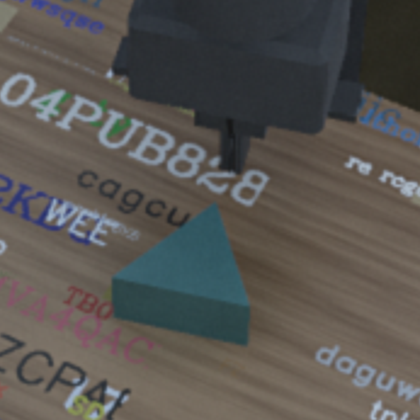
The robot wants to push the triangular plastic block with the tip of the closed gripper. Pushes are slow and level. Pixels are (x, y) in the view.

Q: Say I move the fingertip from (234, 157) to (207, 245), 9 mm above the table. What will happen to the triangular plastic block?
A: It slides along with almost no turn.

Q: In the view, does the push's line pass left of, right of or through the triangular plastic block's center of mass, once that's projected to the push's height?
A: Through it

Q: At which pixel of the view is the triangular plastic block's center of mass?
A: (192, 281)
